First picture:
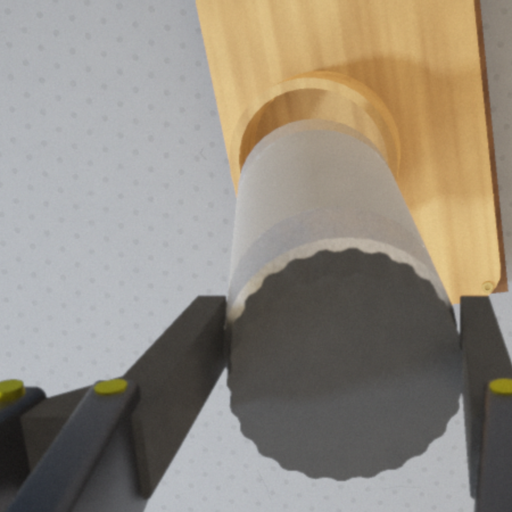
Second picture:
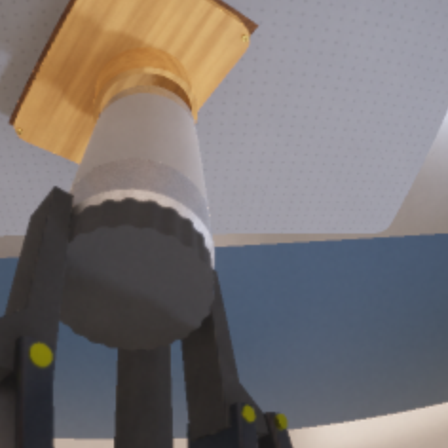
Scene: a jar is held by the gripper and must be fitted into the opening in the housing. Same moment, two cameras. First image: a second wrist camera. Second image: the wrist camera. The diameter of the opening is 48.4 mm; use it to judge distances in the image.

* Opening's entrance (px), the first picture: x=313, y=164
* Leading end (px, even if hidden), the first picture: x=316, y=193
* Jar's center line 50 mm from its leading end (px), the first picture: x=327, y=257
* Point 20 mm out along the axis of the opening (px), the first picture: x=304, y=177
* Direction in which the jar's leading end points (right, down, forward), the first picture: [-0.18, -0.43, 0.88]
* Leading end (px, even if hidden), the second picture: x=146, y=130
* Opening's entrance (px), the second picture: x=145, y=114
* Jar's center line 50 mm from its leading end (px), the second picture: x=140, y=181
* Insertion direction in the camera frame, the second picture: [-0.03, -0.73, 0.68]
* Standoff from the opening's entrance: 2.45 cm
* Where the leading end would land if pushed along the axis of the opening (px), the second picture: x=144, y=105
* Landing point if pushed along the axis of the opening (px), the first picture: x=326, y=177
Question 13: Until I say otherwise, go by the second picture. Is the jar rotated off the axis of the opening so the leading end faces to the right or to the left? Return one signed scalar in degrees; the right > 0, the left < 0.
4
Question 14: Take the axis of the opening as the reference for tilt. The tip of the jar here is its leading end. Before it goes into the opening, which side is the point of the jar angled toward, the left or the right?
It's angled toward the right.
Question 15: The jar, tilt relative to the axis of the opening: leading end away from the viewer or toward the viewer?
Away
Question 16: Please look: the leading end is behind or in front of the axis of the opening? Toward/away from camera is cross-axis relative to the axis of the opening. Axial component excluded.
In front
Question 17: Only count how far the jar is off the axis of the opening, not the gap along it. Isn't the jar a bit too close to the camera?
Yes
